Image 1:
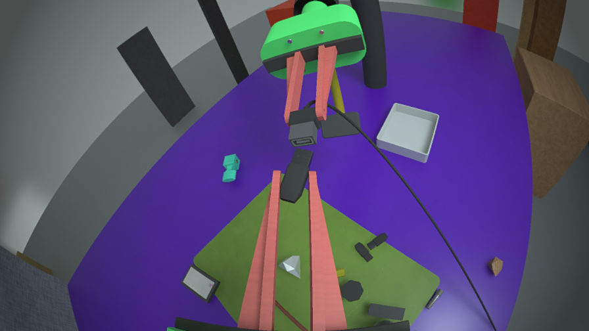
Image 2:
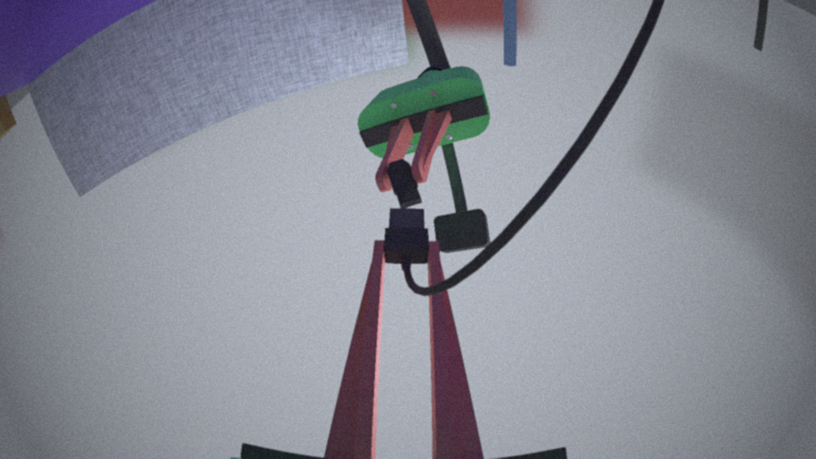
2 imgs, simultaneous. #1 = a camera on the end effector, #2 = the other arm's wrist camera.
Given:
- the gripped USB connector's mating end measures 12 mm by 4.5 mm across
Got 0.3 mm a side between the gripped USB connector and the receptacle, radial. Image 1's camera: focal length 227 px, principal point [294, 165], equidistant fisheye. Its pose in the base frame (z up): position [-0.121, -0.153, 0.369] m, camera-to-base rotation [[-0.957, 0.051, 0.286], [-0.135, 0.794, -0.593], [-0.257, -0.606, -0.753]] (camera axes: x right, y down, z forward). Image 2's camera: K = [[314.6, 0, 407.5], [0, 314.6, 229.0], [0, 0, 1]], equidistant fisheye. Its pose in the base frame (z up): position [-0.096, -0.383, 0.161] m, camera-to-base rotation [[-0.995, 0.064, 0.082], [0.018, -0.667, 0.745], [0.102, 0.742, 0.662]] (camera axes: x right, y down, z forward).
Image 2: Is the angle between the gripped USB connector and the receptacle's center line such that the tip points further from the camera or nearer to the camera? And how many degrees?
Further, 1°
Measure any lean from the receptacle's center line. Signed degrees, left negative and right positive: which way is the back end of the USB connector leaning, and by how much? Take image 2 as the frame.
-14°
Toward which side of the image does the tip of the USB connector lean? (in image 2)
Right
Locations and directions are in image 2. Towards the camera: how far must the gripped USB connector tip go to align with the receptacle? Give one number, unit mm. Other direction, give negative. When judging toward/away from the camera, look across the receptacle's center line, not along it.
-1.0
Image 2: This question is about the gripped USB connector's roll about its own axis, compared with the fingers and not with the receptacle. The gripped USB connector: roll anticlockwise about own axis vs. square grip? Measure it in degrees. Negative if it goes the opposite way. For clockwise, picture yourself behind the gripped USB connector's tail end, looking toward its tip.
12
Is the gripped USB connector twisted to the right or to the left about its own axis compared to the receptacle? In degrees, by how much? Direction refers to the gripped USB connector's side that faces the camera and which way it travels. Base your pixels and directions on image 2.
Left, 12°
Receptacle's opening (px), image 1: [302, 141]
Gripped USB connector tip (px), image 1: [304, 151]
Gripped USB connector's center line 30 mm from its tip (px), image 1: [290, 192]
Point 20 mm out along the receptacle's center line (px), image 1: [299, 166]
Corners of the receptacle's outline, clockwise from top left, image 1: [292, 141], [310, 138], [312, 142], [295, 145]
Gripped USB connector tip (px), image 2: [410, 203]
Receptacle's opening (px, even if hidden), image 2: [406, 214]
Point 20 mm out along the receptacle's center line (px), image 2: [407, 189]
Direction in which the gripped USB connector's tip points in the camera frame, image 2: [0.23, 0.73, -0.64]
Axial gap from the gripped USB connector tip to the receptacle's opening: 7.4 mm
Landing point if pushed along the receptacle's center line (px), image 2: [410, 213]
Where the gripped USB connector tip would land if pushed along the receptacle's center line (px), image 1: [305, 142]
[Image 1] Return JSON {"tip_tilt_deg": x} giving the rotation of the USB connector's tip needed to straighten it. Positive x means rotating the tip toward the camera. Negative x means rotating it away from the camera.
{"tip_tilt_deg": -6}
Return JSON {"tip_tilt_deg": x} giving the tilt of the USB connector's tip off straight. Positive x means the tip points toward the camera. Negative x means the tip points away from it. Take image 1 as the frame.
{"tip_tilt_deg": 6}
